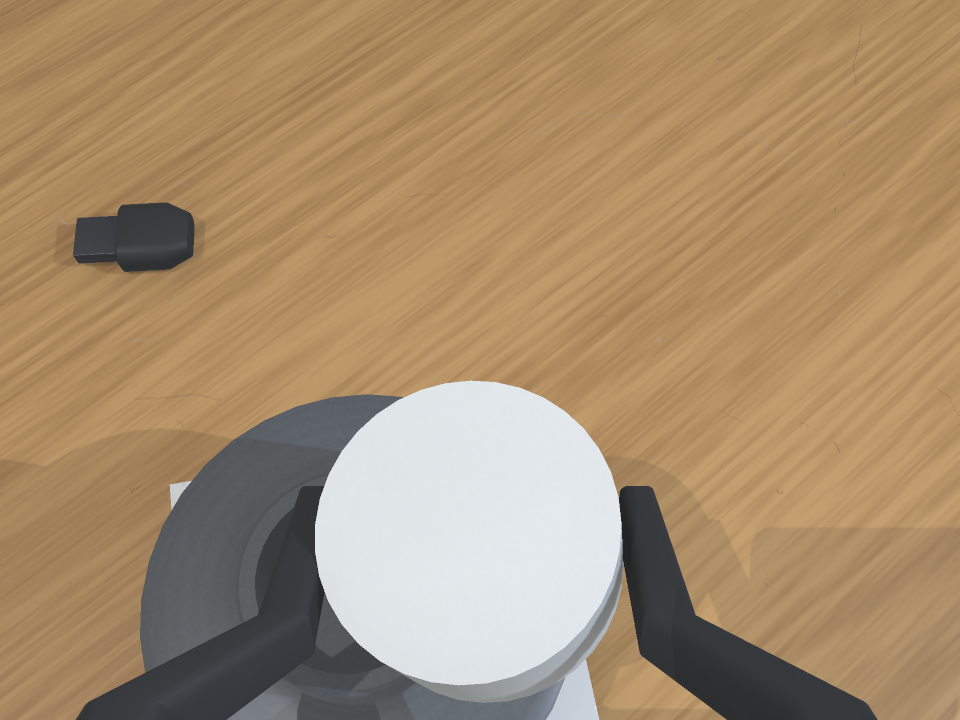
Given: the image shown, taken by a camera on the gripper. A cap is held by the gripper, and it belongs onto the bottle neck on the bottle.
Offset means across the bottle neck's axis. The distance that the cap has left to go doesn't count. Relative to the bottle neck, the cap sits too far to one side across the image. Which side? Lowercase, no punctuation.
right

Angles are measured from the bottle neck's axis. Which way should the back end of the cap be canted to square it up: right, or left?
It should be canted right.
